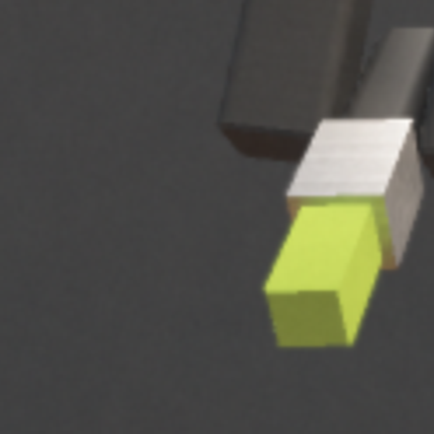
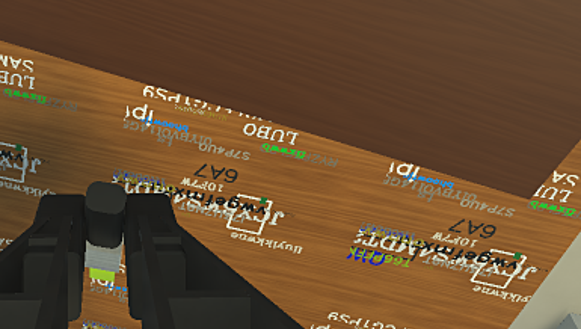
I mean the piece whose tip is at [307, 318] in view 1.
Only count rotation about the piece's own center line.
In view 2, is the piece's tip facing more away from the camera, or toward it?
Away
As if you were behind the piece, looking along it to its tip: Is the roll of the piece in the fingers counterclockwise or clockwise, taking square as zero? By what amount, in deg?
10° clockwise
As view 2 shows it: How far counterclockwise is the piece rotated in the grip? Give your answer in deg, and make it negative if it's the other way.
-10
